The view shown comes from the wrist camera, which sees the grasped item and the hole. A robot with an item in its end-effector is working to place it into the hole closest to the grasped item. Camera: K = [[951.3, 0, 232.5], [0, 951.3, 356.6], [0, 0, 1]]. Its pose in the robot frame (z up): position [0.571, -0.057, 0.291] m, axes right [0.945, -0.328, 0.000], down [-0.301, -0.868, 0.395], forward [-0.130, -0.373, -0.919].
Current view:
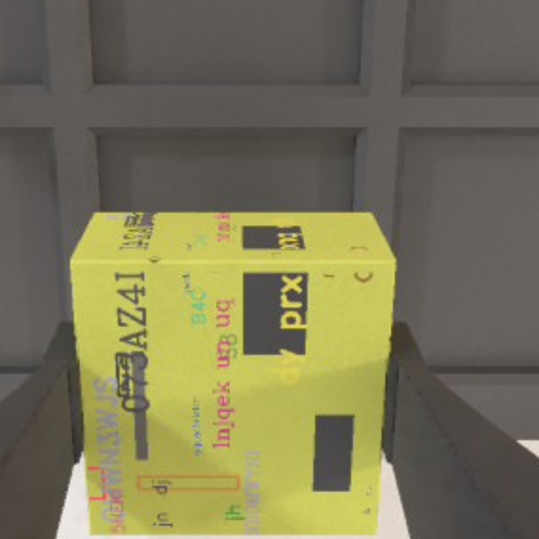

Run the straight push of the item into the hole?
Yes. It's lined up and straight, so guide it straight in.

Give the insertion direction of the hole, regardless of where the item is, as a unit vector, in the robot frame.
[0.00, 0.00, -1.00]

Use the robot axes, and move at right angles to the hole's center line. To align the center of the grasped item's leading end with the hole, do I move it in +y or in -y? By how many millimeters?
+y, 1.3 mm

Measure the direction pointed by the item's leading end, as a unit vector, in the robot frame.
[0.00, 0.00, -1.00]

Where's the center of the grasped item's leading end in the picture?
[233, 340]

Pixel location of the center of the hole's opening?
[226, 263]

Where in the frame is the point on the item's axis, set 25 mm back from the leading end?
[233, 403]

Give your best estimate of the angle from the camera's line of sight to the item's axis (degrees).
22°

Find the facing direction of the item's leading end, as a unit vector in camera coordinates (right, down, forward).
[0.00, -0.40, 0.92]

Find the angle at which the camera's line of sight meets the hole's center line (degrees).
18°

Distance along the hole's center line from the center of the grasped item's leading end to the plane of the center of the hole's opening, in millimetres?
40.8 mm

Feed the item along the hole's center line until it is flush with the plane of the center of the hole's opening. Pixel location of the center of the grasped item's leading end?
[233, 267]

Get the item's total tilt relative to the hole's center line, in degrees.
0°
